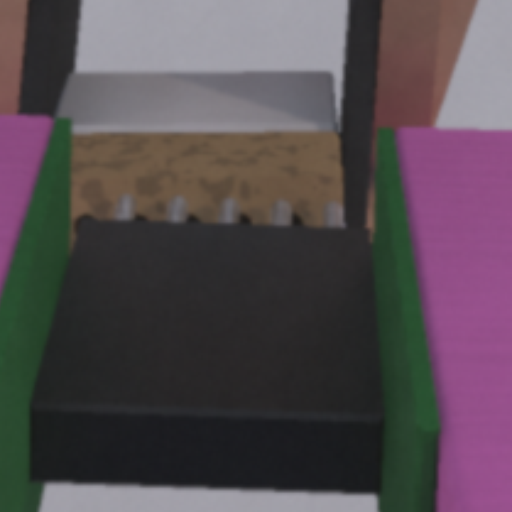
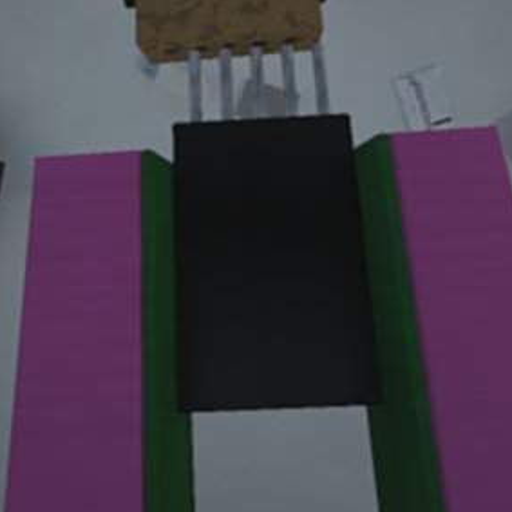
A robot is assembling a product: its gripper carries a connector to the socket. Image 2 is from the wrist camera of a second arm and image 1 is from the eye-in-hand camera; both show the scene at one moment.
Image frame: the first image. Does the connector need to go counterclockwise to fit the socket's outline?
Yes

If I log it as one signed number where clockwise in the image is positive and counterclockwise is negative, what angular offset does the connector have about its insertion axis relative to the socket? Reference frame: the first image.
2.2°

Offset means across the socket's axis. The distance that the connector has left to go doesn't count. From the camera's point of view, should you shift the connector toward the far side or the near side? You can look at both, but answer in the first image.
The far side

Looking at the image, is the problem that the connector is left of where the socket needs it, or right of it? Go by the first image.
It's right of it.

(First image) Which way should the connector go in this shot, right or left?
It should go left.
